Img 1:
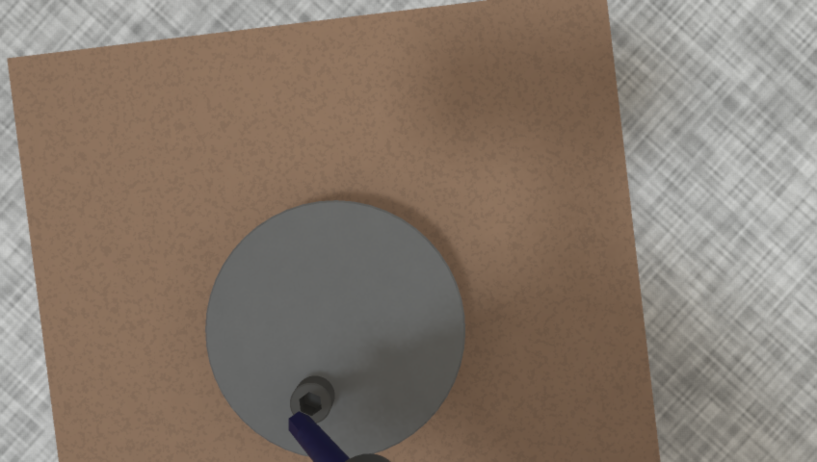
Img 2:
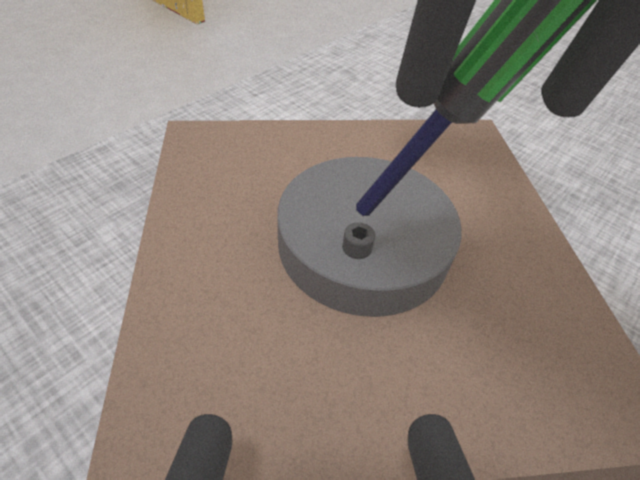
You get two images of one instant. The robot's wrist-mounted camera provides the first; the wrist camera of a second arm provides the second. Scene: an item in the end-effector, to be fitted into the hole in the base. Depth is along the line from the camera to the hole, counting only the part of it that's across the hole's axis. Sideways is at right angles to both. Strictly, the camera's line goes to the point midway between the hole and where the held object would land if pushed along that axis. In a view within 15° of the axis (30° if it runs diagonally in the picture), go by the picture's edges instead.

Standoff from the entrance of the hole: 0.012 m
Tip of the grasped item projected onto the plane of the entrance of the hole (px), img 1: [306, 407]
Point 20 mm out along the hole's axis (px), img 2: [368, 190]
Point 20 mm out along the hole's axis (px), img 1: [296, 429]
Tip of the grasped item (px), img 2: [362, 210]
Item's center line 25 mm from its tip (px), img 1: [329, 457]
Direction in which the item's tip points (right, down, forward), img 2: [-0.47, 0.58, 0.67]

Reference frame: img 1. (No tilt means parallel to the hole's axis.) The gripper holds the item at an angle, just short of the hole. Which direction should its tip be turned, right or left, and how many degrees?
Right, 21.3 degrees

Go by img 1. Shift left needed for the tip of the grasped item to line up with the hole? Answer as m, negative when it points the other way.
0.000
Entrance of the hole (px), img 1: [310, 404]
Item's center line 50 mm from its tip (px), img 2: [468, 87]
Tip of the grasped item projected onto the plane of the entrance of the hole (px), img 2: [357, 234]

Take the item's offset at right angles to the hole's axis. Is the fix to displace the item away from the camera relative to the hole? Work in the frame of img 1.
No

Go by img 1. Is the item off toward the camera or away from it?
away

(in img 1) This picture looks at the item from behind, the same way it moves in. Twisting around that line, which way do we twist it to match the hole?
Counterclockwise.

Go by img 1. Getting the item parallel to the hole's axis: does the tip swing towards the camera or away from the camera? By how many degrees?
Towards, 12.7°
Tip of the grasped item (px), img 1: [298, 422]
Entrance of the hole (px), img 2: [360, 232]

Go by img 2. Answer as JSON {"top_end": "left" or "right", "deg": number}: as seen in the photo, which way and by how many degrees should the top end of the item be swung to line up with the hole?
{"top_end": "left", "deg": 24.2}

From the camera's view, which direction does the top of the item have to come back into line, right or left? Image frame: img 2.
Left
